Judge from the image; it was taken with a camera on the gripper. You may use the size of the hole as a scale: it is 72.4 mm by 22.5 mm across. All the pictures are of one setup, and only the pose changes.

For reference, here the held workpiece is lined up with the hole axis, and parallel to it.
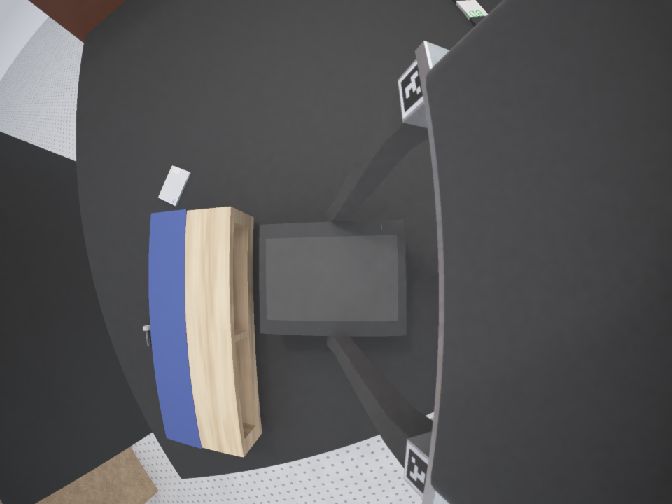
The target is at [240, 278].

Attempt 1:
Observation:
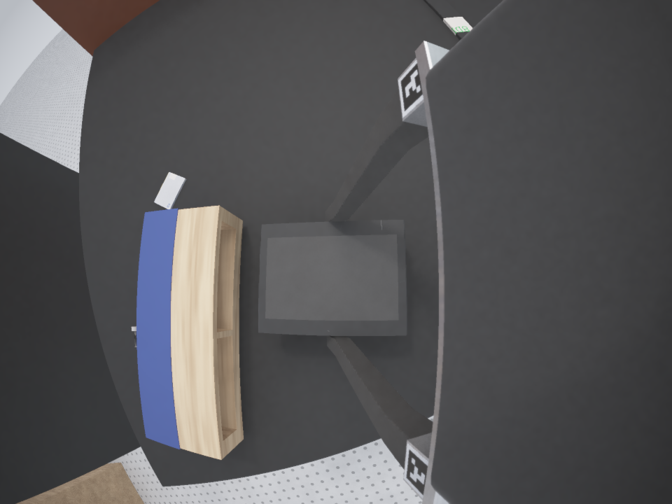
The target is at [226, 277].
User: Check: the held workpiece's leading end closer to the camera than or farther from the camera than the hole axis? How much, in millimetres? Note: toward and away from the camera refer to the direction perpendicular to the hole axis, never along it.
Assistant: Farther, 0.7 mm
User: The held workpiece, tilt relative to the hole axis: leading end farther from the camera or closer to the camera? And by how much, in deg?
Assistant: 0°
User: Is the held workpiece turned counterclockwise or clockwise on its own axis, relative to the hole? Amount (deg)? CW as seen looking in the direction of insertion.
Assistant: 0°
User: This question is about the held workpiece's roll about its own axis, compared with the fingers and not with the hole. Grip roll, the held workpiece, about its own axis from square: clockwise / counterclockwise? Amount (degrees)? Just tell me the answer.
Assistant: Clockwise, 6°
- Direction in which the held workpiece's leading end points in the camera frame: [-0.99, 0.02, 0.13]

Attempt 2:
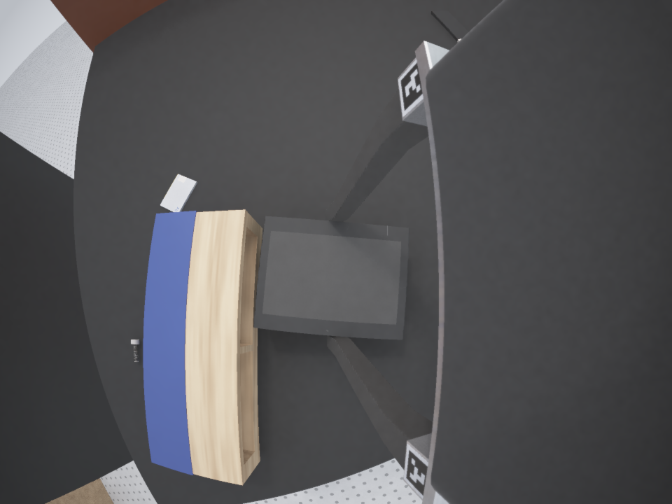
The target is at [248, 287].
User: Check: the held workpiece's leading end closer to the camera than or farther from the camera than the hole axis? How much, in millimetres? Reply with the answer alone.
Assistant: Farther, 2.4 mm
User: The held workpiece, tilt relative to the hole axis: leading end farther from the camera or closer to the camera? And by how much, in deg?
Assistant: Closer, 4°
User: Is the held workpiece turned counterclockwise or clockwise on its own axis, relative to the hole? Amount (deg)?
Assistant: Counterclockwise, 4°
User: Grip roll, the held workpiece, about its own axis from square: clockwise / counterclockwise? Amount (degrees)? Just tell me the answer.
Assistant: Clockwise, 5°
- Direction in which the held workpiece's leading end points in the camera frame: [-1.00, -0.08, -0.01]

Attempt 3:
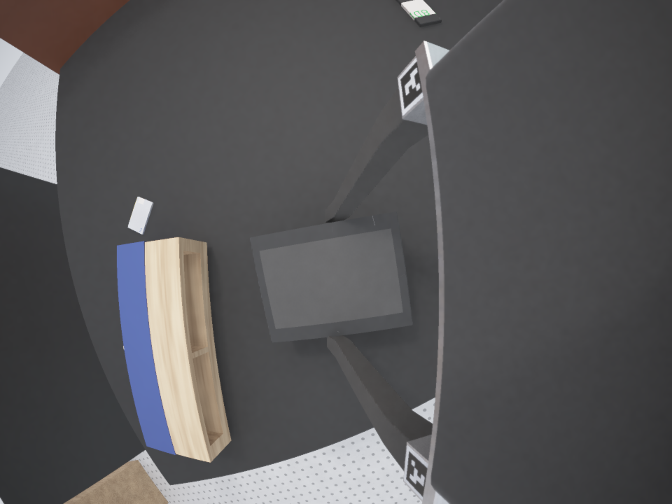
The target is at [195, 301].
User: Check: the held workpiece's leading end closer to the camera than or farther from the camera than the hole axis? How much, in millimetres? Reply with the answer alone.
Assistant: Closer, 4.0 mm
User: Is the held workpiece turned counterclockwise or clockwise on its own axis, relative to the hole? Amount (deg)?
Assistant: Counterclockwise, 10°
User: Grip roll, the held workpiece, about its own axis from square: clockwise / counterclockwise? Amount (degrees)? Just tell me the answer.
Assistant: Counterclockwise, 10°
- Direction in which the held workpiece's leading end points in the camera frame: [-0.98, 0.16, 0.12]

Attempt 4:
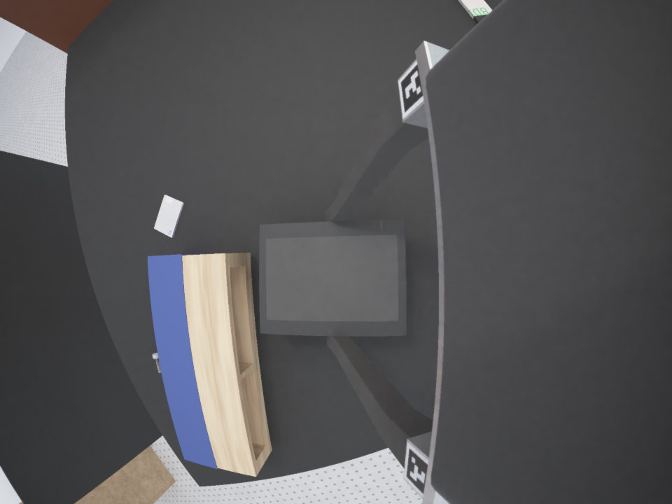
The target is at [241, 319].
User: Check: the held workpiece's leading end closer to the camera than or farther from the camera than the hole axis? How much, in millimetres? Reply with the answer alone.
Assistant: Closer, 5.5 mm
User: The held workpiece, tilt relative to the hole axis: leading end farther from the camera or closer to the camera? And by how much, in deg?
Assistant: Closer, 2°
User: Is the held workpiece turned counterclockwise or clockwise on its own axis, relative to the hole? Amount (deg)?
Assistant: Clockwise, 5°
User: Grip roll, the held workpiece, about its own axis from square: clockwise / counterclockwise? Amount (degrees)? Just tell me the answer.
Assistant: 0°
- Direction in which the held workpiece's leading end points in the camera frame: [-0.99, 0.02, 0.12]

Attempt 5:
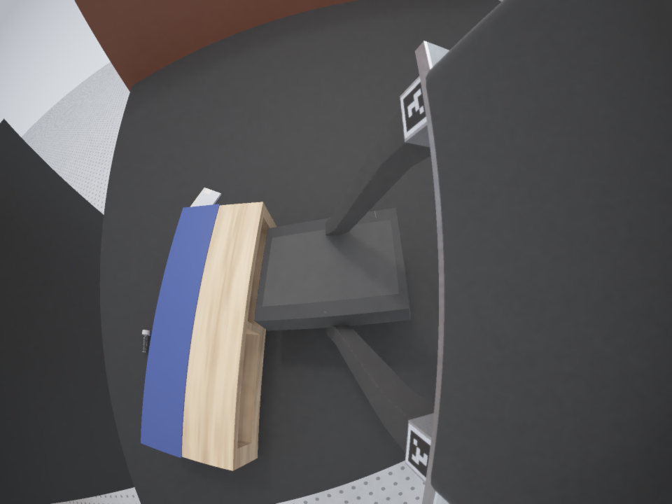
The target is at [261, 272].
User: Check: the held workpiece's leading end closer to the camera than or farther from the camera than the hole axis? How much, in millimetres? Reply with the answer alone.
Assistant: Closer, 0.8 mm
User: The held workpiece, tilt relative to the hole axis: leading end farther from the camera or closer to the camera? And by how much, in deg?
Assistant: Farther, 6°
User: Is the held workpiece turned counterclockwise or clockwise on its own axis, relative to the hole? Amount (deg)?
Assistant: Clockwise, 7°
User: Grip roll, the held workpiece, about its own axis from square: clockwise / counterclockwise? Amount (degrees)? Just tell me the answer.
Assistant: Clockwise, 28°
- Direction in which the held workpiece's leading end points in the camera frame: [-0.97, 0.13, 0.22]

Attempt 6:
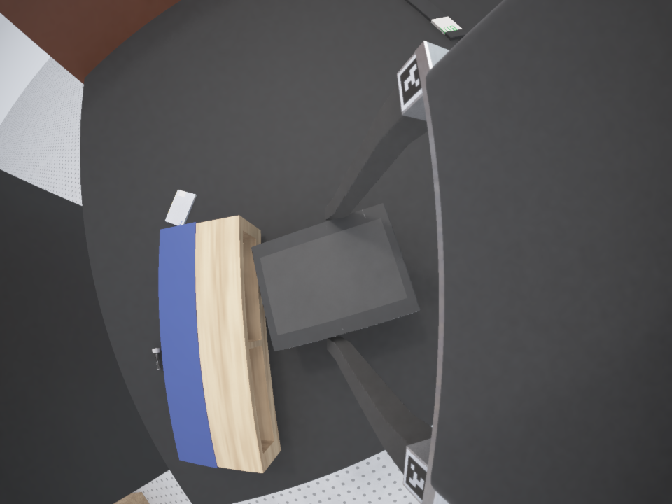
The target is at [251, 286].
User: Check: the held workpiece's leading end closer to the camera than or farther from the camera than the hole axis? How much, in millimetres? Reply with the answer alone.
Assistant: Closer, 3.4 mm
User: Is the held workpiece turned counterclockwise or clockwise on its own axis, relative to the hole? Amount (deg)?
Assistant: Clockwise, 3°
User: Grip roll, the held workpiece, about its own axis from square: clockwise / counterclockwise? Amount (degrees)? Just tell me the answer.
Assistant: Clockwise, 10°
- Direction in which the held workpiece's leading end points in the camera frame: [-0.95, 0.30, 0.10]
